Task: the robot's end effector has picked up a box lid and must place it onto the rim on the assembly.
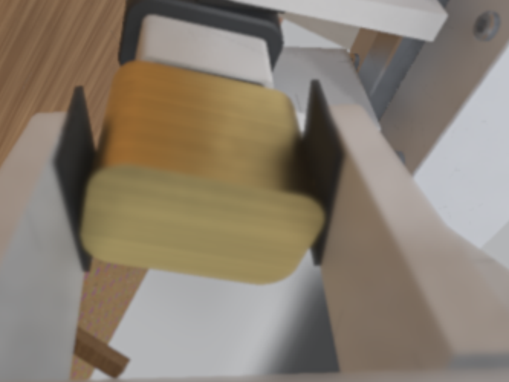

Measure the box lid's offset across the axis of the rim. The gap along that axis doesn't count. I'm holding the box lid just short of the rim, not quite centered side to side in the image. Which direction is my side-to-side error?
Leftward.
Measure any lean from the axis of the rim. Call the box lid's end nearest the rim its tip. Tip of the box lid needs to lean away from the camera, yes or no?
No
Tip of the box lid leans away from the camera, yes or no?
Yes
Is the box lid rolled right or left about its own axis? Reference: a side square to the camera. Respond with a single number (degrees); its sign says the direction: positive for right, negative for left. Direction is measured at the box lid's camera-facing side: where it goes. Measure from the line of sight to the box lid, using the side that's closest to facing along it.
15
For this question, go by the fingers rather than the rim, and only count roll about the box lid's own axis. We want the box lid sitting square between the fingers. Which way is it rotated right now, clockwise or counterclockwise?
Right now it's rotated clockwise, by 16°.
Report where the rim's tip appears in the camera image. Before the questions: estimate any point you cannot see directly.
[201, 95]
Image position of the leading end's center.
[198, 121]
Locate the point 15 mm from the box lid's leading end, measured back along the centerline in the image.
[199, 182]
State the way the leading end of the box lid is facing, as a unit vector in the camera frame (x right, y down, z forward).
[-0.01, -0.67, 0.74]
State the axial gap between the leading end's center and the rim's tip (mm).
6.8
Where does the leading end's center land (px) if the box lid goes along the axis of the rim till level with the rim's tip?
[198, 95]
